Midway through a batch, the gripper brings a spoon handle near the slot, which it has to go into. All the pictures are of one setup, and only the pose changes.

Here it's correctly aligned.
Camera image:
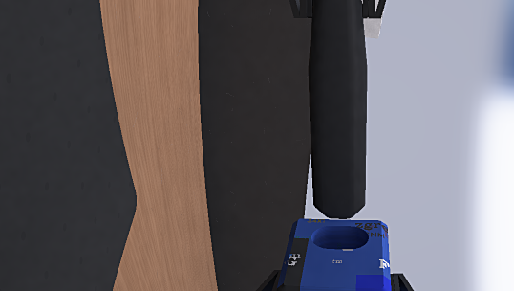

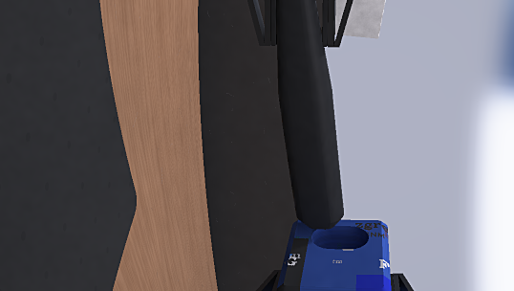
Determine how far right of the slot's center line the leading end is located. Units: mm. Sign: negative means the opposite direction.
-6.0
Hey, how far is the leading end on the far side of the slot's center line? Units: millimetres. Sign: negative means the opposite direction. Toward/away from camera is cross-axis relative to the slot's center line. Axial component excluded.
7.1
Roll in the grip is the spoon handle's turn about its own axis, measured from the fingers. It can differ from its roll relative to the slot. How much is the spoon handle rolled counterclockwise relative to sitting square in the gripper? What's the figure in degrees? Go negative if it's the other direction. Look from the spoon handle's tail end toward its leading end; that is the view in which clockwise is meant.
-8
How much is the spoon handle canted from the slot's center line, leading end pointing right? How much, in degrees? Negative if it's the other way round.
4
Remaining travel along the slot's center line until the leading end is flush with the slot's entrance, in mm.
0.5 mm

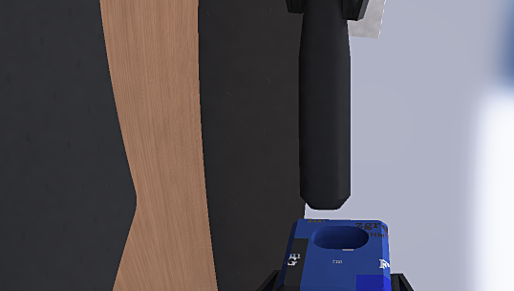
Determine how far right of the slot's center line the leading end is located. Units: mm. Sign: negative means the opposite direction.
-4.4
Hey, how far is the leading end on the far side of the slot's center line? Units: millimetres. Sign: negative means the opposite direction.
3.3
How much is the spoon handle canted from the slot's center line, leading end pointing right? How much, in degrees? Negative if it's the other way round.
-1
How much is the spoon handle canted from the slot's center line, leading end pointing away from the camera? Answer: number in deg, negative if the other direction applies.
-17
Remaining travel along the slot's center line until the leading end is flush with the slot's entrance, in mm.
9.6 mm

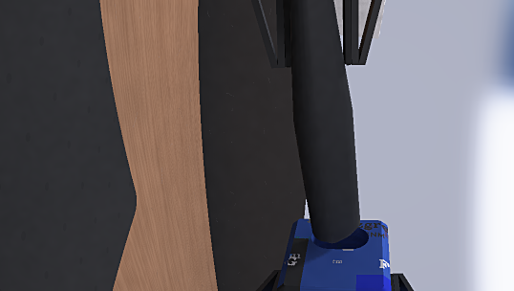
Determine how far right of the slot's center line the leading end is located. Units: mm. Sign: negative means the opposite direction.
-0.8
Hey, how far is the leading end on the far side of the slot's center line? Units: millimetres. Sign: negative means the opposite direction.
0.4
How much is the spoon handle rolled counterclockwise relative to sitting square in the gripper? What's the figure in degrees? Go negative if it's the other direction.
25
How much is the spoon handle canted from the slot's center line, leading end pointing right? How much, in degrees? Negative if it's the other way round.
4
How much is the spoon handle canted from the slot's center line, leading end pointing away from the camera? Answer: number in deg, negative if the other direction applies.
13
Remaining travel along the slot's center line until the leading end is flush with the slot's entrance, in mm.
1.1 mm
